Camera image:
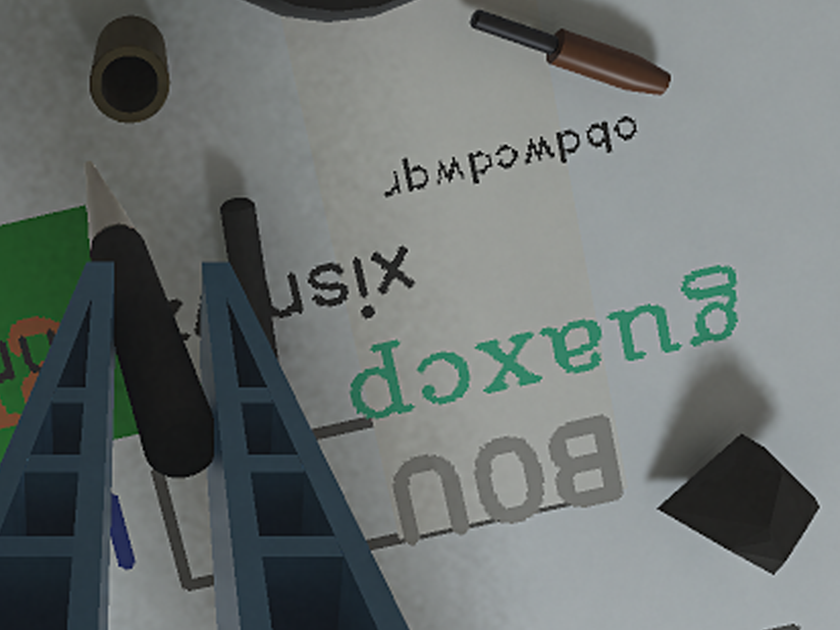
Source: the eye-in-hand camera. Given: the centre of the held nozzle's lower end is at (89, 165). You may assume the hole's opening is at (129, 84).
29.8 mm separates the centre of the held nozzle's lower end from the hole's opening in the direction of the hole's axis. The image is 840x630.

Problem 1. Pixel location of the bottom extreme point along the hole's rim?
(129, 112)
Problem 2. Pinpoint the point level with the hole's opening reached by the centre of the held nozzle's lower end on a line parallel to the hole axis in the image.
(95, 124)
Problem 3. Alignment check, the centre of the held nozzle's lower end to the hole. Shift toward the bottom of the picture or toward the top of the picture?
Up
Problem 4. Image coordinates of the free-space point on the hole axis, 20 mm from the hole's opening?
(128, 107)
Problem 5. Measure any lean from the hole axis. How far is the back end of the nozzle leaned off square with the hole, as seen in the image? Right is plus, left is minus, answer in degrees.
8°
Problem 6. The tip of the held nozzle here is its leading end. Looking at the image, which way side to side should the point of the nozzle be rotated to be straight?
Right
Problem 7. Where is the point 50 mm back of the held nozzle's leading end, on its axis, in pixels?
(132, 293)
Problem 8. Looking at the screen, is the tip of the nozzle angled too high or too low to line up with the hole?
Too high
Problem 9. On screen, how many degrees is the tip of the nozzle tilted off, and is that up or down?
4°, up
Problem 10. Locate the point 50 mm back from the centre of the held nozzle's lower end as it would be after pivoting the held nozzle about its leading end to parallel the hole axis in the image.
(72, 270)
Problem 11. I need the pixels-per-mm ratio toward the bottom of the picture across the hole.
5.5
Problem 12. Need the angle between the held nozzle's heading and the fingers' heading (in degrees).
11°
